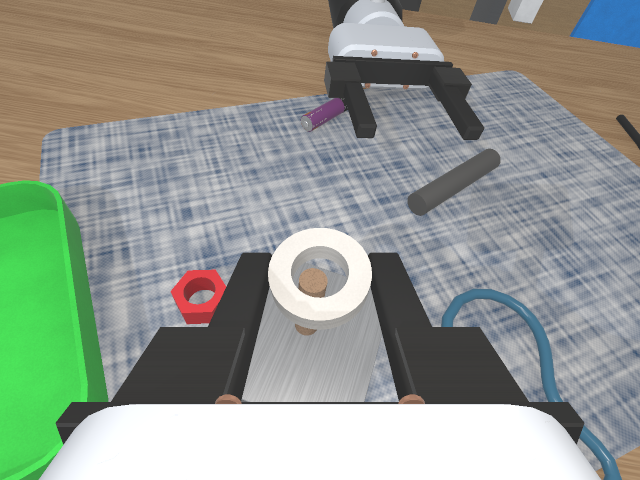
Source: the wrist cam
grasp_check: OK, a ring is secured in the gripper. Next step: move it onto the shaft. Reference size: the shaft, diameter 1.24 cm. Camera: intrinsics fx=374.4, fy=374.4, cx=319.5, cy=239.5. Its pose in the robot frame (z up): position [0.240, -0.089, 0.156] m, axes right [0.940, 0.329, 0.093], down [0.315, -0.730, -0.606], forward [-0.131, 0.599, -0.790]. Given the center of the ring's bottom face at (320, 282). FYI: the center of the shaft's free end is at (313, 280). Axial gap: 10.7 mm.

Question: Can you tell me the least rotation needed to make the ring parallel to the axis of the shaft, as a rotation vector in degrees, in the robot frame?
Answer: [-7, 3, 0]

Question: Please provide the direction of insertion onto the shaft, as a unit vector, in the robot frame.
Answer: [0.00, 0.00, -1.00]

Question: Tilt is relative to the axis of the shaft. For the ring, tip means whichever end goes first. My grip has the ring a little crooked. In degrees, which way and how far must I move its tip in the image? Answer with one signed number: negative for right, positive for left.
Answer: 5°

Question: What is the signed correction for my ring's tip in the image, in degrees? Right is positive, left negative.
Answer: -5°

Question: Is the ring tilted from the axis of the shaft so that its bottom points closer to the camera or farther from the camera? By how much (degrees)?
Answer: Farther, 6°

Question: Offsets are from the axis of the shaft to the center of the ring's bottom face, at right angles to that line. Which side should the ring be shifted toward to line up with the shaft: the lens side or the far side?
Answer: the far side

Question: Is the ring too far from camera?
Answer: No

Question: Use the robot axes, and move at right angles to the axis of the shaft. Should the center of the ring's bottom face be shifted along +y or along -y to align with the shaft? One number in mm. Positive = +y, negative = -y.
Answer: 6
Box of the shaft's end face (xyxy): [299, 268, 327, 292]
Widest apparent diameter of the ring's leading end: 98 px
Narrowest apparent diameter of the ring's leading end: 88 px
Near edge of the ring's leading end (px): (312, 329)
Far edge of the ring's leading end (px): (326, 241)
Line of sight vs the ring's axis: 26°
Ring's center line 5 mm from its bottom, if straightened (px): (321, 275)
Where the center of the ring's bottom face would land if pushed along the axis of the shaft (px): (317, 295)
